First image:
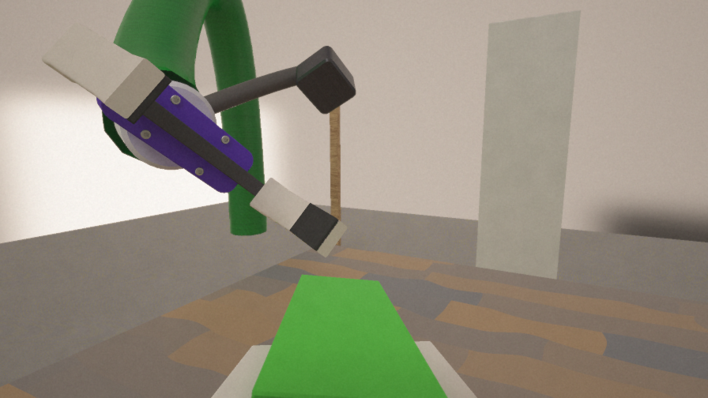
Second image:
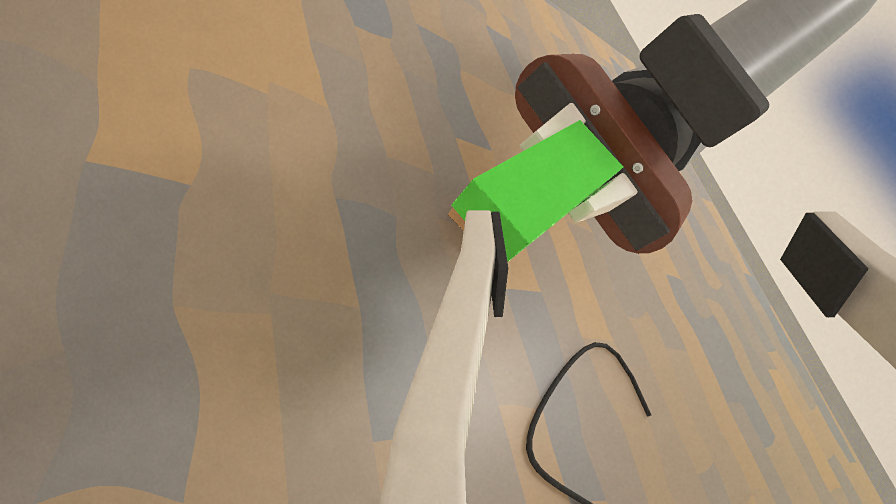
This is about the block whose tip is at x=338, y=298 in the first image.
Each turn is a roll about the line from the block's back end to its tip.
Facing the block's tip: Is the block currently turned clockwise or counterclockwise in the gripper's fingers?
Counterclockwise
